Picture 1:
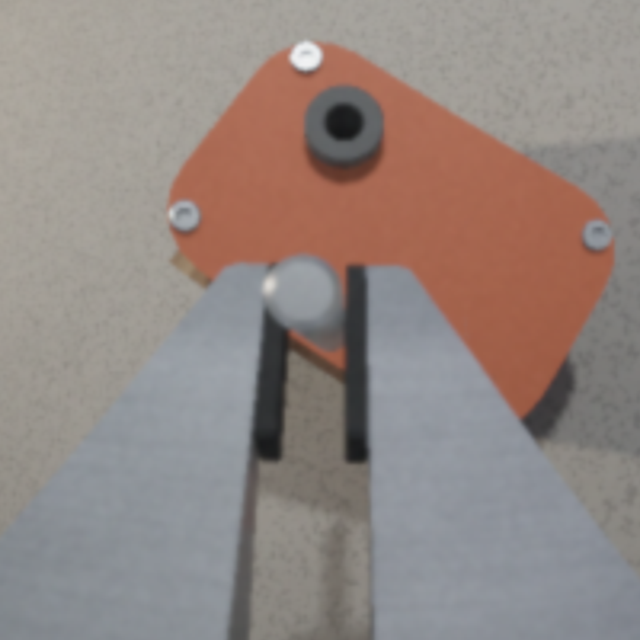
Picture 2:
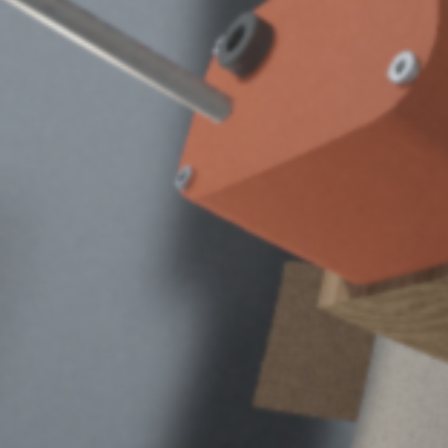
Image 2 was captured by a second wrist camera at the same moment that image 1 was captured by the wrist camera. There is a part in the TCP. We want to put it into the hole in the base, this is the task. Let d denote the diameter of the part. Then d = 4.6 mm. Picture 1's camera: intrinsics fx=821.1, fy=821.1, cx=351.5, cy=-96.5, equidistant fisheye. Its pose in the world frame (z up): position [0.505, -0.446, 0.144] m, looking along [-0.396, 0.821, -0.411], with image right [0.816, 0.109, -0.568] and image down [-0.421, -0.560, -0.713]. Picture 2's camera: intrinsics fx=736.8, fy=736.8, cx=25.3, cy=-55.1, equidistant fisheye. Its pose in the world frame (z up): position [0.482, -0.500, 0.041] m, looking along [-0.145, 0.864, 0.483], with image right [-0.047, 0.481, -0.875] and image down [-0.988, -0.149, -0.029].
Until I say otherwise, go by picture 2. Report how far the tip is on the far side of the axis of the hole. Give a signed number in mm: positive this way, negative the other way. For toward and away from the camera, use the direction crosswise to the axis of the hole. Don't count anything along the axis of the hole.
-30.7
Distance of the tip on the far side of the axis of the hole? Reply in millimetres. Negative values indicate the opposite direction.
-30.7
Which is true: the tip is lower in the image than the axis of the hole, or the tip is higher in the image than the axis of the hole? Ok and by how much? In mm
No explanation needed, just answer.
11.3 mm lower
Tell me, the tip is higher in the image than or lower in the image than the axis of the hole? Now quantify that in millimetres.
11.3 mm lower
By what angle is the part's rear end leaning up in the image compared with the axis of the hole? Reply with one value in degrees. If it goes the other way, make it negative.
-1
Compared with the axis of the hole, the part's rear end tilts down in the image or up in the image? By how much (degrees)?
1° down
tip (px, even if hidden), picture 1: (330, 335)
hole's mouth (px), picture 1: (344, 122)
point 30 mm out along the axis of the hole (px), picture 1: (345, 50)
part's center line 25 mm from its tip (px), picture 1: (324, 326)
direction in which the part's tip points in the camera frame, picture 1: [0.00, 0.54, 0.84]
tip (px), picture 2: (227, 111)
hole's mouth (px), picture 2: (235, 38)
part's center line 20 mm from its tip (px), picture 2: (118, 47)
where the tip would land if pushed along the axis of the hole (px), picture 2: (263, 132)
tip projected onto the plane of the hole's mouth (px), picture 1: (331, 337)
